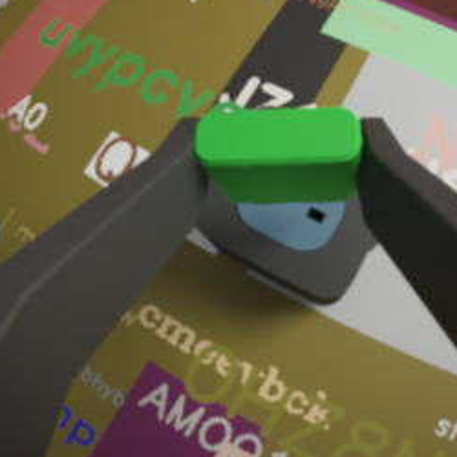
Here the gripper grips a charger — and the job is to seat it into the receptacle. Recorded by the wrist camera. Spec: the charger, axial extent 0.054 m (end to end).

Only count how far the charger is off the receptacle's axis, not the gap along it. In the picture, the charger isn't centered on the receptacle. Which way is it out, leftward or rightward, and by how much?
Rightward, 1.7 mm
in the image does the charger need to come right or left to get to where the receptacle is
left
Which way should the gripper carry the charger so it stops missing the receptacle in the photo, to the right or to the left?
It should carry it to the left.
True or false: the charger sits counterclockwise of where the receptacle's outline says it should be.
True.
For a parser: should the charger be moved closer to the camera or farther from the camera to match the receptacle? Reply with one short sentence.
It should be moved farther from the camera.
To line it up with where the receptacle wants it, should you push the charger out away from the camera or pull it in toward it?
Push out
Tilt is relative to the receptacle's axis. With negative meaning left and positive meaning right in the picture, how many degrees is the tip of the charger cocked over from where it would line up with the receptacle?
3°
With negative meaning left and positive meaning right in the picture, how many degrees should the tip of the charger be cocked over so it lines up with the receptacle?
-3°
